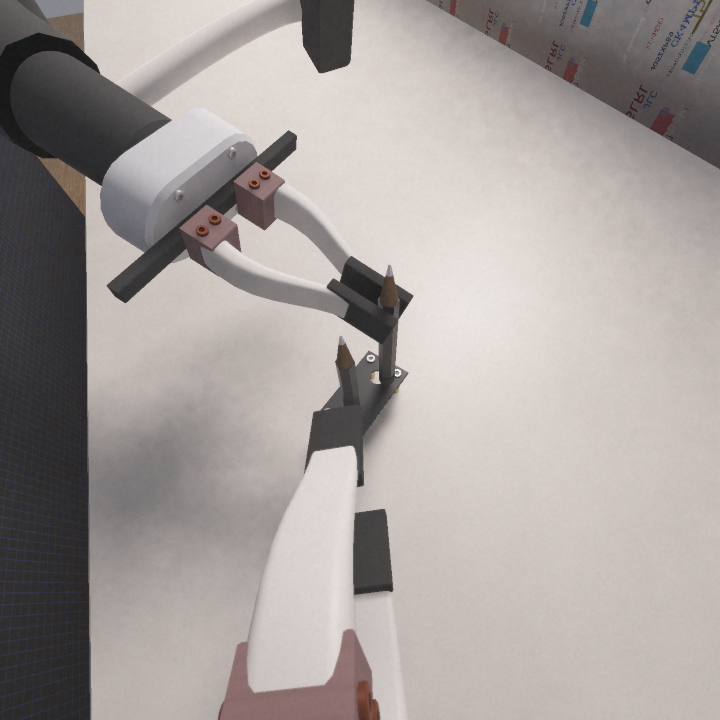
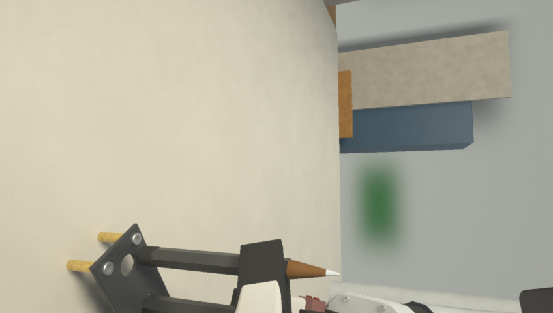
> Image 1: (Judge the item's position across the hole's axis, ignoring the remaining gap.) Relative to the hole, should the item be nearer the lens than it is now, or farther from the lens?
Farther
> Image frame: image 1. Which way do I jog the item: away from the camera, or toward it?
away
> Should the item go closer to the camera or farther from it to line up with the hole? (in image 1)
Farther
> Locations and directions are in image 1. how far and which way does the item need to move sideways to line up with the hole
6 mm left
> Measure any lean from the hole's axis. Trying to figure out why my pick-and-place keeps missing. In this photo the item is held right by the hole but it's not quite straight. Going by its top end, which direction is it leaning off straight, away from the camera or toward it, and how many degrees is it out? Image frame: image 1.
Toward the camera, 2°
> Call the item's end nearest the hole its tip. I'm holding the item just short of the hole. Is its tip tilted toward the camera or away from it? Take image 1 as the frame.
Away from the camera.
